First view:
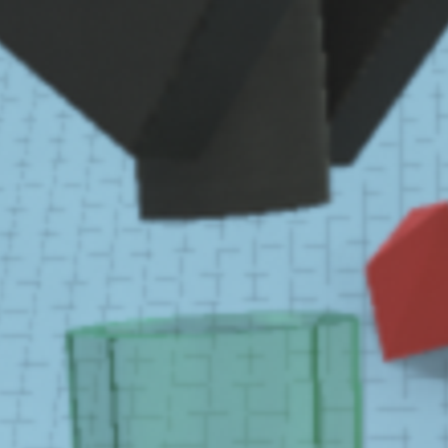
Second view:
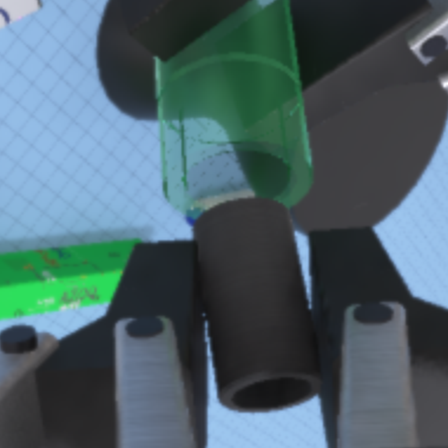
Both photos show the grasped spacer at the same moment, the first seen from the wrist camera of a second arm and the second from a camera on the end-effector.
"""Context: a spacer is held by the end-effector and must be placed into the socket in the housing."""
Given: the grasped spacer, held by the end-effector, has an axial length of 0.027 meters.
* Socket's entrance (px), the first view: [211, 323]
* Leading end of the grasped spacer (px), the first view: [234, 210]
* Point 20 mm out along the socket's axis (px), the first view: [199, 62]
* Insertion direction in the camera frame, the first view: [0.06, 0.97, 0.22]
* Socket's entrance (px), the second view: [237, 184]
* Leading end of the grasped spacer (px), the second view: [241, 224]
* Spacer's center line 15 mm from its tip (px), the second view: [257, 313]
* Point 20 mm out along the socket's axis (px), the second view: [249, 299]
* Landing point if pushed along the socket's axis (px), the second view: [236, 176]
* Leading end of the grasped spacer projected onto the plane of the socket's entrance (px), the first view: [239, 323]

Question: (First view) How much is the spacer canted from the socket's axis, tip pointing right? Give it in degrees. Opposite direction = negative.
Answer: 1.9

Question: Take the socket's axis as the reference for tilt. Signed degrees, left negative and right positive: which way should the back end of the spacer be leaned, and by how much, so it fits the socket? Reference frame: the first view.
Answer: +1.9°

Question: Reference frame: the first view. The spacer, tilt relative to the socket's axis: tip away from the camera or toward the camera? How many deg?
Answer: 3.5 deg away
